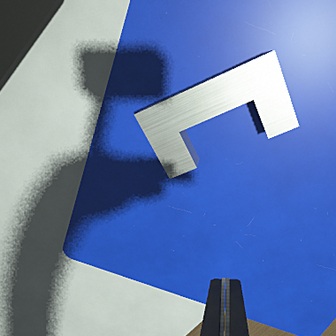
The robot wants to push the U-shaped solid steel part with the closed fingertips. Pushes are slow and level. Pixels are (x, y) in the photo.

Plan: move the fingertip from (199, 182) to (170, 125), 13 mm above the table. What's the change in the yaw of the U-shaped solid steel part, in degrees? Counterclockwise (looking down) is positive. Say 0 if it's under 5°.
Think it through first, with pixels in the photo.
In the photo, it goes mostly up.
The center of mass is at (214, 110).
The push's line passes left of the center of mass.
Pushing up, left of the center of mass, turns it clockwise.
Answer: -28
